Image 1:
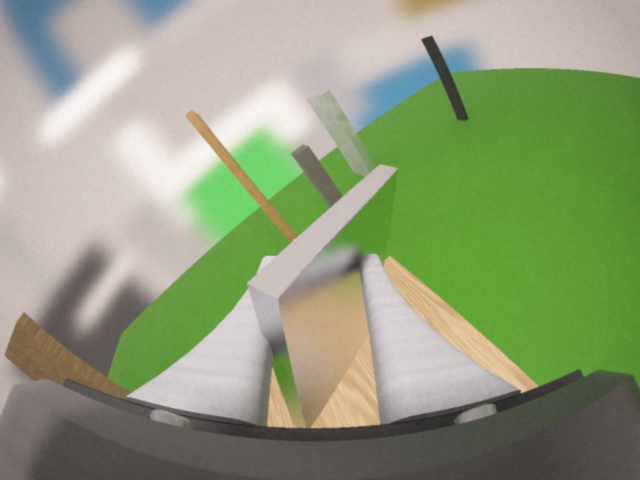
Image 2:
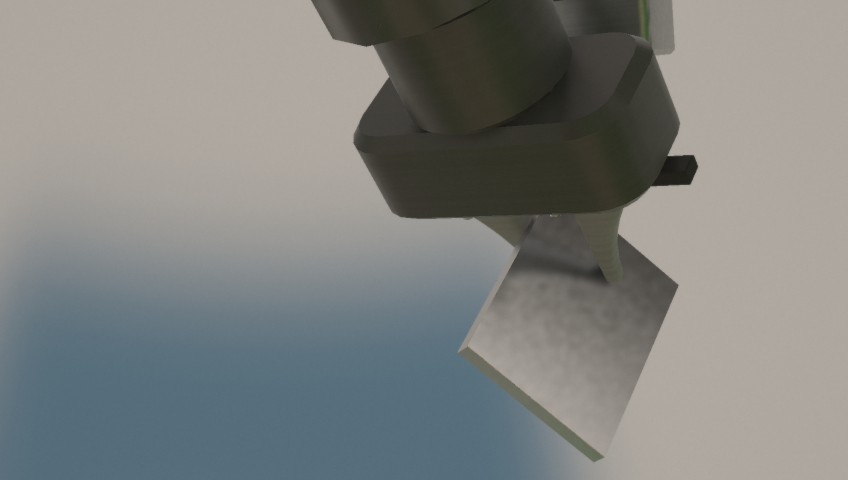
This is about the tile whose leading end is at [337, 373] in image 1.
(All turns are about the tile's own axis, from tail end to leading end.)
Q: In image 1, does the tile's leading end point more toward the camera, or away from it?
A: away

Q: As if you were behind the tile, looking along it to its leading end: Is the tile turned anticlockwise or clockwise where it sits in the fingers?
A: clockwise

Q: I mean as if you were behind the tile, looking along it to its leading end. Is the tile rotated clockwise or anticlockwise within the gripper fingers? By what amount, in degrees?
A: 31° clockwise

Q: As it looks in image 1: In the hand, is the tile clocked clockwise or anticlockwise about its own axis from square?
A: clockwise
